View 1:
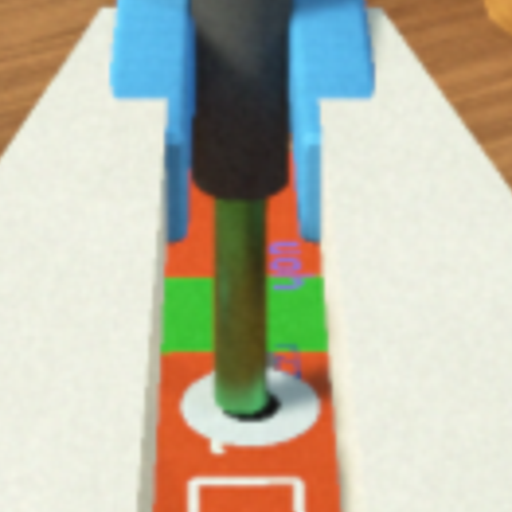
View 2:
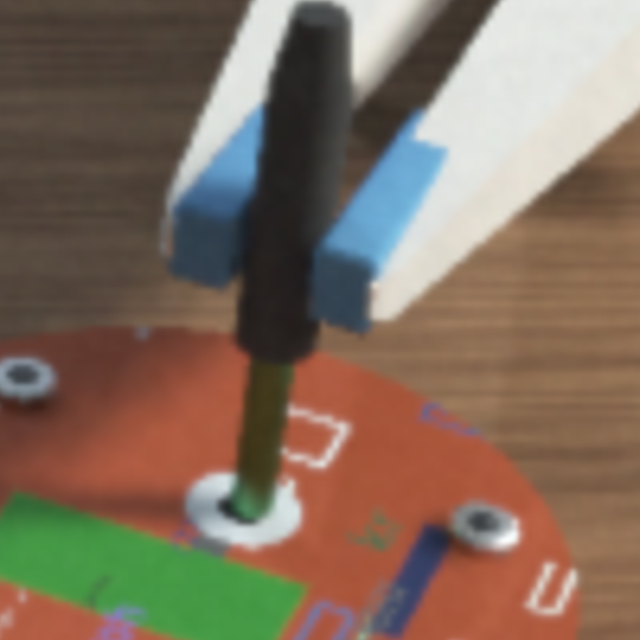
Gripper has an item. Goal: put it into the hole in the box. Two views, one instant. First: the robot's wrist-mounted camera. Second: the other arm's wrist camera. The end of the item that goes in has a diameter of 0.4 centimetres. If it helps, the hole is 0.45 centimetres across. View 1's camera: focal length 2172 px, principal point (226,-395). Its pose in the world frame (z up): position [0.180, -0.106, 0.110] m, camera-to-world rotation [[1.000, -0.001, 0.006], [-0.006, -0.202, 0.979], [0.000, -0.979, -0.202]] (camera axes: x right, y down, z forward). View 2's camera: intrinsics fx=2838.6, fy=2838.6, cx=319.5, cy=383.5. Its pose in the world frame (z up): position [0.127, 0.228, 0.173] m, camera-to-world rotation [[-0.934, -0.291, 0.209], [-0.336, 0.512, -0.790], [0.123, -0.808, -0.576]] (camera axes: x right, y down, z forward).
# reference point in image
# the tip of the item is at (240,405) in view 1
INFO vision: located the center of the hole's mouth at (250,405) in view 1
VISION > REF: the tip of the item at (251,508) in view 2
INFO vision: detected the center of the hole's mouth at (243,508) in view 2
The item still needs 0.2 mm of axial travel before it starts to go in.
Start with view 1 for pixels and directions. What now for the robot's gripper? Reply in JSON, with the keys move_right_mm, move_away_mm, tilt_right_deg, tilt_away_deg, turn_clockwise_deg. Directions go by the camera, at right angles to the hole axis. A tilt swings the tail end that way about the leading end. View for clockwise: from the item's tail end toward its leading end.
{"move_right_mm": 0.7, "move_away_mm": 0.1, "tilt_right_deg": 0, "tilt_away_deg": 0, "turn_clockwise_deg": 0}
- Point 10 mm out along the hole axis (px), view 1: (250,281)
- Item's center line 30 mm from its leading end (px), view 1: (241,22)
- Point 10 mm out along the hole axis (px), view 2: (255,416)
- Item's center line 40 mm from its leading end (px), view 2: (306,114)
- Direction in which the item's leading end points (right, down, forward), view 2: [-0.12, 0.81, 0.58]
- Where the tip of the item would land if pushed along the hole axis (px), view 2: (251,510)
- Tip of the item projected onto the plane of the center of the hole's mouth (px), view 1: (240,406)
